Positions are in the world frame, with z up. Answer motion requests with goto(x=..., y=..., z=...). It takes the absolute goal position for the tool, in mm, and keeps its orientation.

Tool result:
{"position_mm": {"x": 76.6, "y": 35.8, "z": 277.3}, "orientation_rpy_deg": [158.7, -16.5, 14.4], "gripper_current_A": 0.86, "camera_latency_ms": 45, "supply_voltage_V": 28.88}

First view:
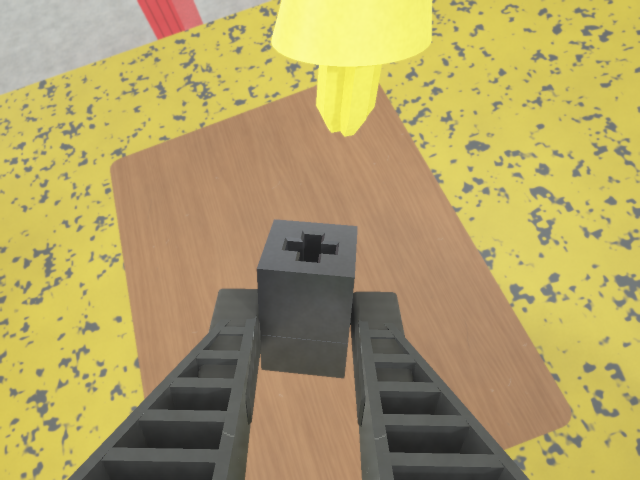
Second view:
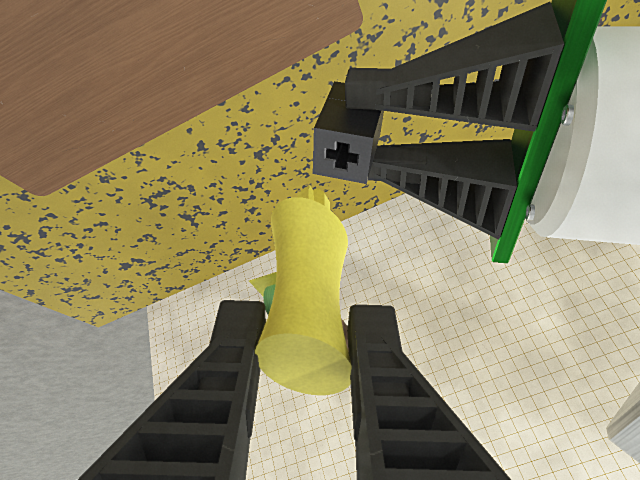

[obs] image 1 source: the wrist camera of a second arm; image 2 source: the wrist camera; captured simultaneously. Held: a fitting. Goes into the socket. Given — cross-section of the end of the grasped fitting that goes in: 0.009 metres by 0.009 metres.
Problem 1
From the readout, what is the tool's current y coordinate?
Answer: 35.8
